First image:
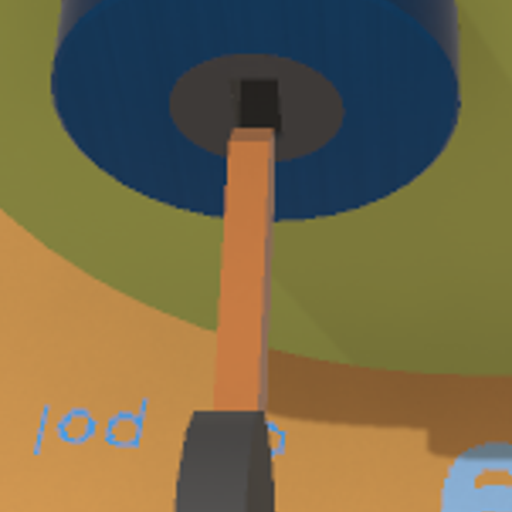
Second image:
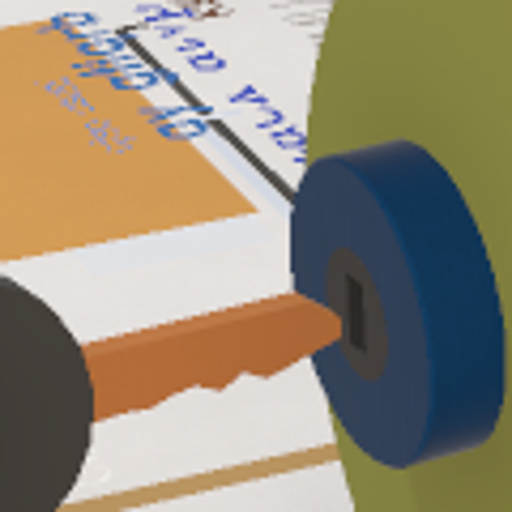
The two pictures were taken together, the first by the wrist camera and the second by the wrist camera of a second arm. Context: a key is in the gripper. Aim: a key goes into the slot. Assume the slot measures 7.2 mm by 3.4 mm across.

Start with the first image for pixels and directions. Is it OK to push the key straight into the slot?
Yes. It's lined up and straight, so guide it straight in.
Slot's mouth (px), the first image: (256, 109)
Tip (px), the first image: (254, 136)
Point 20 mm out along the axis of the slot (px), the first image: (243, 347)
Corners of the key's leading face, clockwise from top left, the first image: (233, 128), (272, 128), (274, 145), (235, 145)
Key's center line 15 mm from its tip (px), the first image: (245, 314)
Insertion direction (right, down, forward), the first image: [0.00, -0.85, 0.53]
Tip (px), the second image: (333, 321)
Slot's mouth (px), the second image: (356, 314)
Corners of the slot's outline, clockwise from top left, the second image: (346, 272), (362, 285), (367, 356), (350, 343)
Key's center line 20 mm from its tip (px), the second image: (130, 373)
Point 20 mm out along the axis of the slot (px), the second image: (153, 366)
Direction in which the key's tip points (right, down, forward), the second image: [0.86, -0.24, 0.44]
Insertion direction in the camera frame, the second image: [0.87, -0.24, 0.44]
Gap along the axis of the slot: 2.3 mm
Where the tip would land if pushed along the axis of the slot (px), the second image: (356, 316)
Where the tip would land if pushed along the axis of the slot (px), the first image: (255, 111)
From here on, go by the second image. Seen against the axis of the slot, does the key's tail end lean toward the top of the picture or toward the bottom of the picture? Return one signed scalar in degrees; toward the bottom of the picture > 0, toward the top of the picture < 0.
0.0
